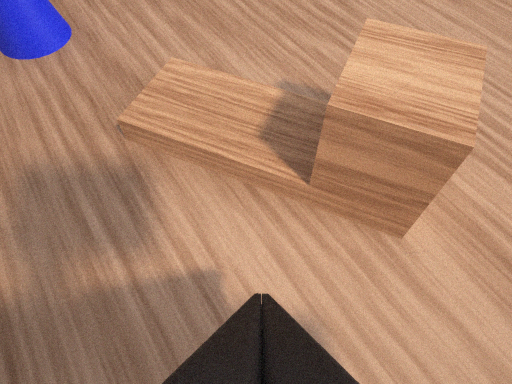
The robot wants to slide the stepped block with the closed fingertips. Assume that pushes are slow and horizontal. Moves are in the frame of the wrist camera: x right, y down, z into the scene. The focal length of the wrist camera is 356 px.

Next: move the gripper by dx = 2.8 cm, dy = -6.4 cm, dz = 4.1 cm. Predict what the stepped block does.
It slides along with almost no turn.
